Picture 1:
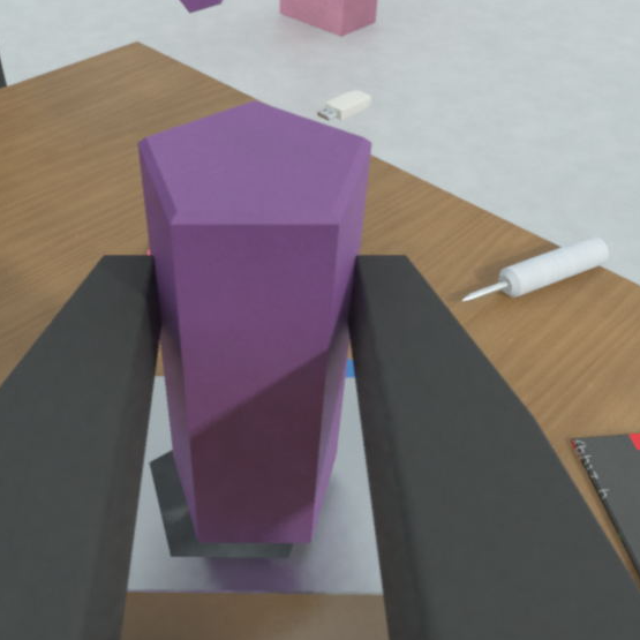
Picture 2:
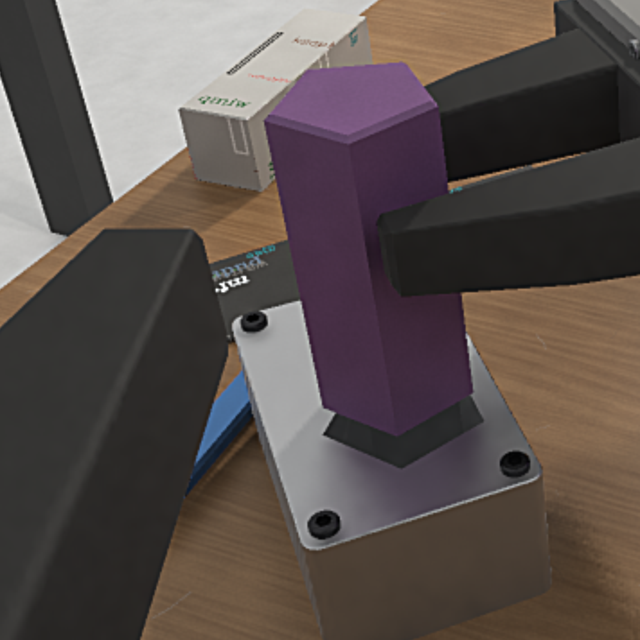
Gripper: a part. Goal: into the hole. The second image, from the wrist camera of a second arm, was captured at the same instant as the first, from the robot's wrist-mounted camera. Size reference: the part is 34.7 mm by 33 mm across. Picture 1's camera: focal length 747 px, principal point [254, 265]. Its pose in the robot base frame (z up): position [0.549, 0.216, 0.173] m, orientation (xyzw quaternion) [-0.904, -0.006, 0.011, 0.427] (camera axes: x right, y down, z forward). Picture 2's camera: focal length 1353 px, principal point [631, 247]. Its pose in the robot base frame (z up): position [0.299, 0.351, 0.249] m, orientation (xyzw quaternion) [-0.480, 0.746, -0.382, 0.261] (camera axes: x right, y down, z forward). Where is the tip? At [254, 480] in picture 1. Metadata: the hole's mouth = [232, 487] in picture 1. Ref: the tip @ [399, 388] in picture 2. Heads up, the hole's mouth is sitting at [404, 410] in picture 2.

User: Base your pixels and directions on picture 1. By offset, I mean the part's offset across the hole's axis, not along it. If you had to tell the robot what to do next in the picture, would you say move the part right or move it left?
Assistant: I'd say move it left.
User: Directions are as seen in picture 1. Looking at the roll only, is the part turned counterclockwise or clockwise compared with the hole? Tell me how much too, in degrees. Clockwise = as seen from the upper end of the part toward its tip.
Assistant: 1.2 deg counterclockwise
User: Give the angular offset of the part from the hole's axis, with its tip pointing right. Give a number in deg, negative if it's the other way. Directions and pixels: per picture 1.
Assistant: -0.8
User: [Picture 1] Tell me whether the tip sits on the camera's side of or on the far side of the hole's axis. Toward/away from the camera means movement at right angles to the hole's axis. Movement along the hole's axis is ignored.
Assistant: Camera's side
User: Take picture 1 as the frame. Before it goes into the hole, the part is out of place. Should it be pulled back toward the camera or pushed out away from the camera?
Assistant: Pushed out
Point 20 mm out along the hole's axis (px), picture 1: [229, 426]
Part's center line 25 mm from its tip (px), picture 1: [254, 401]
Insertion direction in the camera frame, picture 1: [0.01, 0.77, 0.63]
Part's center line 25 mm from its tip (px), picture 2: [385, 303]
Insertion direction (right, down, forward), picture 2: [0.02, 0.82, 0.57]
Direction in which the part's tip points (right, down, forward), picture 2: [0.03, 0.83, 0.56]
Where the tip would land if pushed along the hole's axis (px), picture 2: [401, 398]
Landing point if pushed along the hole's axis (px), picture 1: [255, 489]
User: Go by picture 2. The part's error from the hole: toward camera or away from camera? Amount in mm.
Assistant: Away from camera, 4.7 mm.
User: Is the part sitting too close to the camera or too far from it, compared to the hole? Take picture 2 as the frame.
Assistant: Too far
